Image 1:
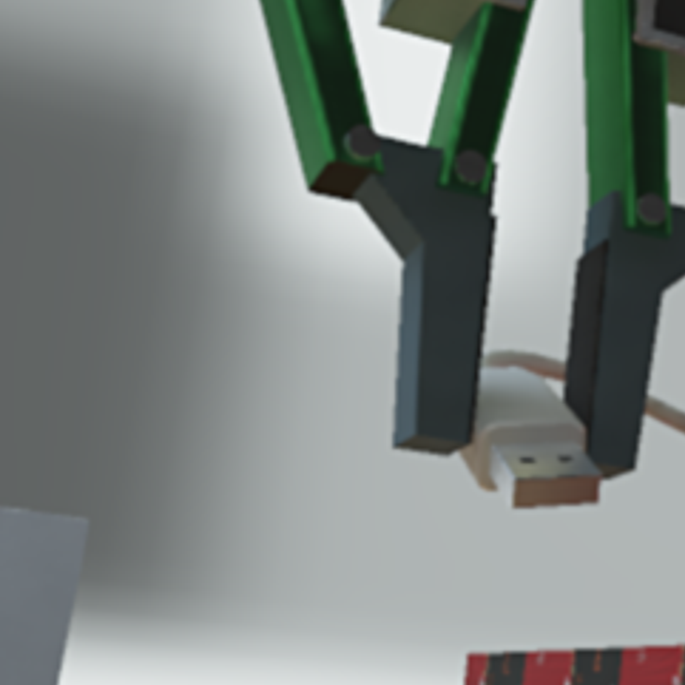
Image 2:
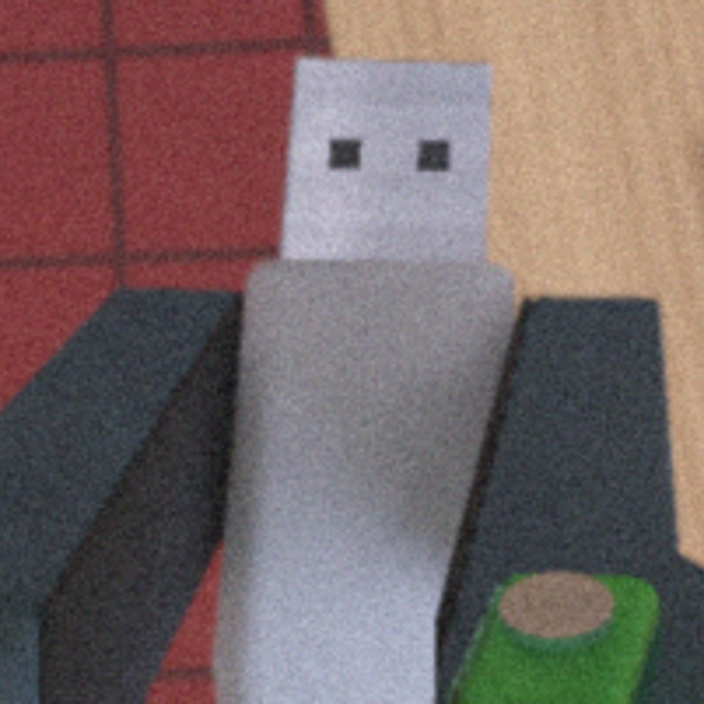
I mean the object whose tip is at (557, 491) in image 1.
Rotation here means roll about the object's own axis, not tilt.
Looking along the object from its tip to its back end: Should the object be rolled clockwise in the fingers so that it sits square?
yes

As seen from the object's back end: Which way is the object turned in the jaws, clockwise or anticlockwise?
clockwise
